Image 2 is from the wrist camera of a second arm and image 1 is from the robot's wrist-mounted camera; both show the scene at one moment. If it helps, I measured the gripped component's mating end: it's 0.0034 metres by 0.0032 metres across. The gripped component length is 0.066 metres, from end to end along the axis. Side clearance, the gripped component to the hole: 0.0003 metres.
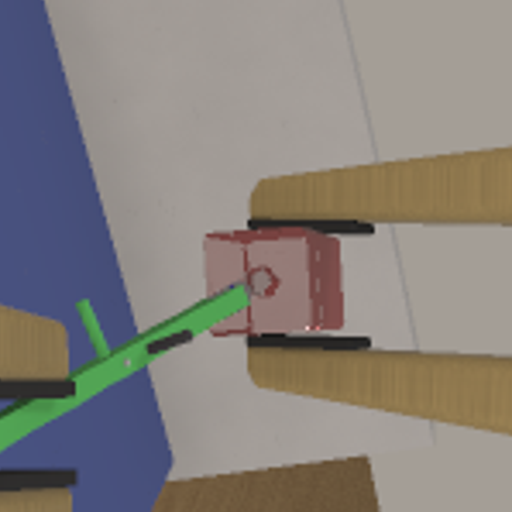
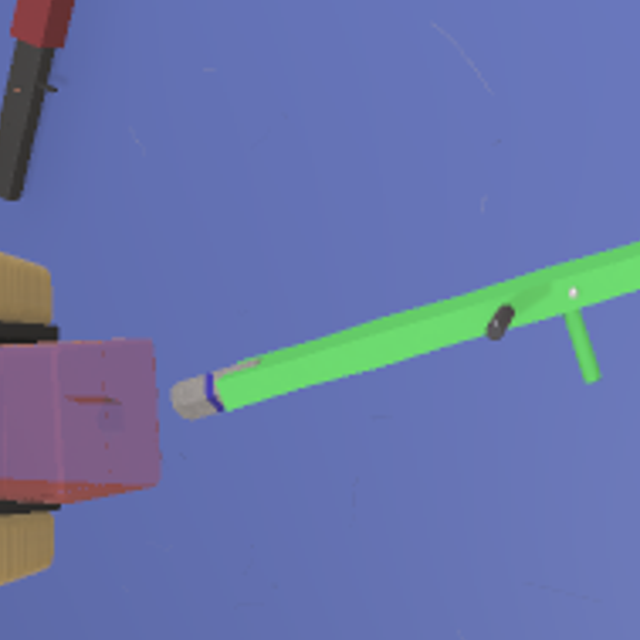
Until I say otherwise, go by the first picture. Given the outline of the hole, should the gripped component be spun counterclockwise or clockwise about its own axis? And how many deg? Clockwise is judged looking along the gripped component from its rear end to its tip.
Hard to tell from this view: somewhere between 37 deg clockwise and 6 deg clockwise. A closer look or another angle would help.
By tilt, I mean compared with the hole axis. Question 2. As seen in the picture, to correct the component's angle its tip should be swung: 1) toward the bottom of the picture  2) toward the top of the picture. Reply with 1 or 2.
1
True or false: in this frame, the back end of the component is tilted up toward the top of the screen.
False
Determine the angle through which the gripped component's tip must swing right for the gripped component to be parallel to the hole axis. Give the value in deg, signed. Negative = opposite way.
-10
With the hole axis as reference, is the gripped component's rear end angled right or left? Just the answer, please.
Left
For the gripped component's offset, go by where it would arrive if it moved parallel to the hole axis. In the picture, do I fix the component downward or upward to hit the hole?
Fix it upward in the picture.
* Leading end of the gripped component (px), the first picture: (243, 291)
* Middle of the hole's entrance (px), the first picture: (256, 281)
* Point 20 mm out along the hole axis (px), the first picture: (213, 278)
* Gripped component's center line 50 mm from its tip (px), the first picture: (25, 415)
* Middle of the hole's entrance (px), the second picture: (111, 418)
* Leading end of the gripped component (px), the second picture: (178, 401)
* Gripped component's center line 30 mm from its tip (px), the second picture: (515, 301)
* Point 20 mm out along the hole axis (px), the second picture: (301, 419)
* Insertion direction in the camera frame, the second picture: [-0.76, 0.01, 0.65]
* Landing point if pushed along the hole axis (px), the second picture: (107, 402)
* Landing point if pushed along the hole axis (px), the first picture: (259, 292)
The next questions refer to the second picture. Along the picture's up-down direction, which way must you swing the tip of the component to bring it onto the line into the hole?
Upward
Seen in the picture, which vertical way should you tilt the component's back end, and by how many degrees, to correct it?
Down, 14°
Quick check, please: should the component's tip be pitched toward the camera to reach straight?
No
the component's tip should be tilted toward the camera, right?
no
